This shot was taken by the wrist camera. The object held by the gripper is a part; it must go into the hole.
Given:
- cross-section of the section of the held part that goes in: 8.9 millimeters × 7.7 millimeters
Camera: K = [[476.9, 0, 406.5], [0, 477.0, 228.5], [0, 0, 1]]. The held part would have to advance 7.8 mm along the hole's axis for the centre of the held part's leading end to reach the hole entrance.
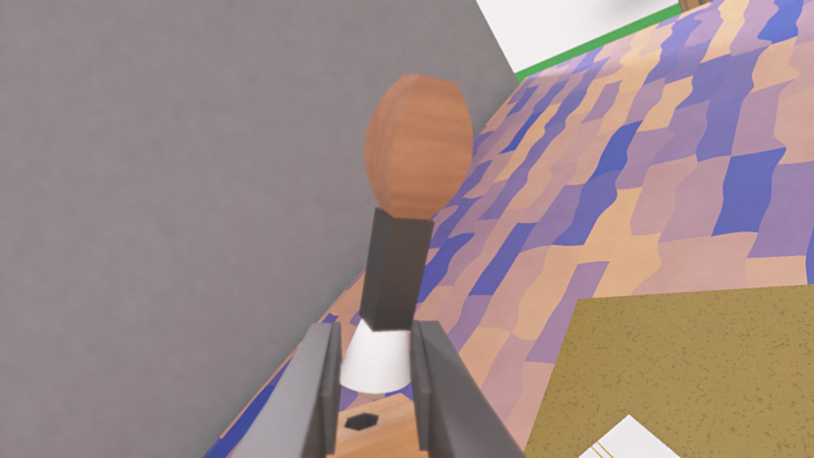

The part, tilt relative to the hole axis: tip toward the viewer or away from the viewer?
Away
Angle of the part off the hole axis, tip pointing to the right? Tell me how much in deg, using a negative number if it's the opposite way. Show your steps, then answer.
Tip at (371, 391)
50 mm back along its center line: (403, 221)
If it were straight, that would be at (350, 214)
The difference has a component of 49.4 px to the right
At about 3.81 px/mm, that's 49.4 / 3.81 = 13.0 mm
Its rear end leans asin(13.0 / 50) = 15° that way, so its tip points to the left
Final answer: -15
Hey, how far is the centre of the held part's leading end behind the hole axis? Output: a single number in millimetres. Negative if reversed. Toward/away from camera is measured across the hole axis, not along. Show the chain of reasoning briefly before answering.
Tip at (371, 391), hole at (361, 421)
Gap along the axis ≈ 7.8 mm
Pushed straight in, it lands at (374, 418)
Its miss has a component of 0.8 px away from the viewer
Scale that way ≈ 1.67 px/mm
Offset = 0.8 / 1.67 = 0.5 mm
Final answer: 0.5
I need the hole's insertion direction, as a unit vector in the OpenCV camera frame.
[0.11, 0.99, 0.08]
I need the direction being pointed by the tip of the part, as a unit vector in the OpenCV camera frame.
[-0.18, 0.95, 0.25]
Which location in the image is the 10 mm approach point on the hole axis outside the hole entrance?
(357, 386)
